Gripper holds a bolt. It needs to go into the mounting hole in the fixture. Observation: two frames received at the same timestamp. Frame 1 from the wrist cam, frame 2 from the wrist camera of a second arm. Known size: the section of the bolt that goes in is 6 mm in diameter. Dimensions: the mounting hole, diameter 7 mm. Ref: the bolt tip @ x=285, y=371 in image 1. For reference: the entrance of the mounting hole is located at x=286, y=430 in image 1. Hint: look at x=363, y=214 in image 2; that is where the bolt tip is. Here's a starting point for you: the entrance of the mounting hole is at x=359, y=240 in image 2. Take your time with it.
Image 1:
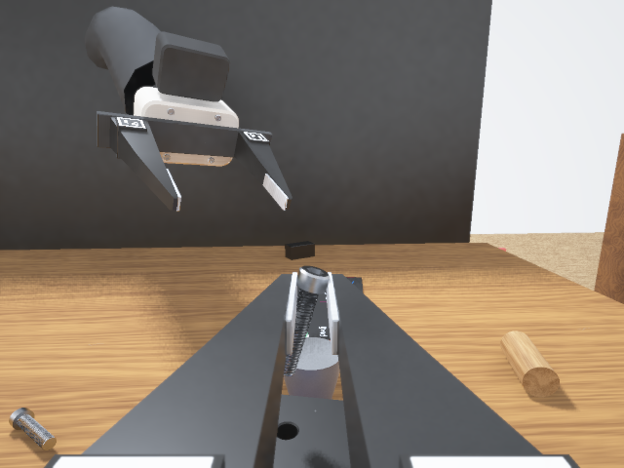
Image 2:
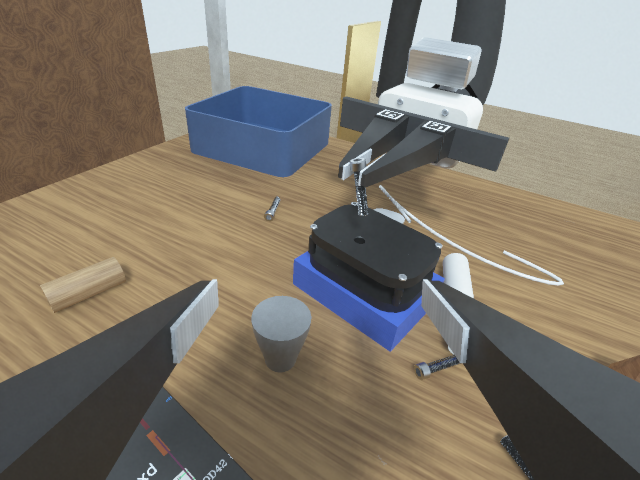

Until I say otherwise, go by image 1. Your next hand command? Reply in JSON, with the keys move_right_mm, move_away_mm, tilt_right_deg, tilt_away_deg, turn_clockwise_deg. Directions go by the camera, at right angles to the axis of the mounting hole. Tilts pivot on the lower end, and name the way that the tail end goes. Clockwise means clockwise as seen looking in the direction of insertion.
{"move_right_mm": 0.0, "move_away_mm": -1.4, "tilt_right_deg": -16, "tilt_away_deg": 1, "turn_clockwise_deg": 0}
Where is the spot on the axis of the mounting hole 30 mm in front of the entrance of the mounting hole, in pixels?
x=285, y=343
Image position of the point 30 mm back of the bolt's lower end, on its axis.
x=312, y=281
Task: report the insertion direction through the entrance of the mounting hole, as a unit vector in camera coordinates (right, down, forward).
[0.00, 0.98, 0.21]
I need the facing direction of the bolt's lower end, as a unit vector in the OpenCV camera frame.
[-0.27, 0.94, 0.20]
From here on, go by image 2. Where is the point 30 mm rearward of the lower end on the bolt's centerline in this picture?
x=358, y=166
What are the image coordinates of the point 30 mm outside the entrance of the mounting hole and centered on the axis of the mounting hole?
x=367, y=198
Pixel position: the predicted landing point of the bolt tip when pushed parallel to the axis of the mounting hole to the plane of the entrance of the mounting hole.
x=359, y=241
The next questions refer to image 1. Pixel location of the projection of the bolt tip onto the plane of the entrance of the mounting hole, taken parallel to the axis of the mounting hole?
x=286, y=427
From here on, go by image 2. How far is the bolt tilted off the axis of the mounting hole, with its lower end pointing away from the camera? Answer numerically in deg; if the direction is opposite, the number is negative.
-6
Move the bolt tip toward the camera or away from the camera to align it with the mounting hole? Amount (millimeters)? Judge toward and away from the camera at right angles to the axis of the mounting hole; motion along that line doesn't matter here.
Away, 1.3 mm
